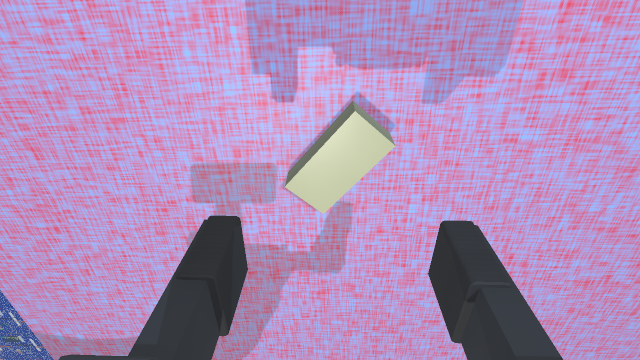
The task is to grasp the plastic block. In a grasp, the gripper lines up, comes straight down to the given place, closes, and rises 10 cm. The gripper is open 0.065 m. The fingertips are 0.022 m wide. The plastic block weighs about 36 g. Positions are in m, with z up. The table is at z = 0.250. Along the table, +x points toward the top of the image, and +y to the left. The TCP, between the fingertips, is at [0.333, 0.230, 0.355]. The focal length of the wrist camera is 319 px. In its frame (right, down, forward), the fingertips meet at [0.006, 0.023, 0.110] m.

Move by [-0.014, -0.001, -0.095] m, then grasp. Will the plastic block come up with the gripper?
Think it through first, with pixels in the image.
Open fingertips: [285, 159] and [389, 161]
Their height above the table: 0.010 m
Way in: clear.
The fingers overlap it by 0.009 m from their tips.
Width at the pads: 0.045 m
Once gripped, the pads press on it head-on.
Weight: about 36 g
Center of mass: [337, 160], 0.001 m horizontally from the middle of where it's gripped
The pads can hold that.
Answer: Yes.

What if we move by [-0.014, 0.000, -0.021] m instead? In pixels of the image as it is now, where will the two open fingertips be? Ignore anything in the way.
[260, 237] and [413, 240]

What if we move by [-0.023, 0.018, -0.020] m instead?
[219, 252] and [368, 256]

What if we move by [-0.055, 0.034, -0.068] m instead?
[225, 236] and [330, 239]

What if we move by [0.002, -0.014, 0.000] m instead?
[284, 241] and [475, 246]
